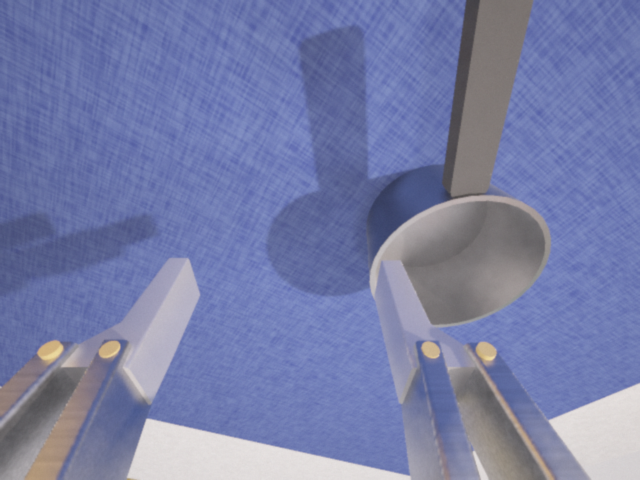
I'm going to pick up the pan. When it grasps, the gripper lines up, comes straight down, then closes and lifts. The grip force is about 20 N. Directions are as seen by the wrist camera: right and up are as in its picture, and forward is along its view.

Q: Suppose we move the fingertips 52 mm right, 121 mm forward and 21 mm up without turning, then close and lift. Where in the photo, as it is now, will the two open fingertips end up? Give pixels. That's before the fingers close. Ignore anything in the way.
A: (322, 233) and (411, 234)

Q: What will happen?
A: It's held firmly, and lifts cleanly.
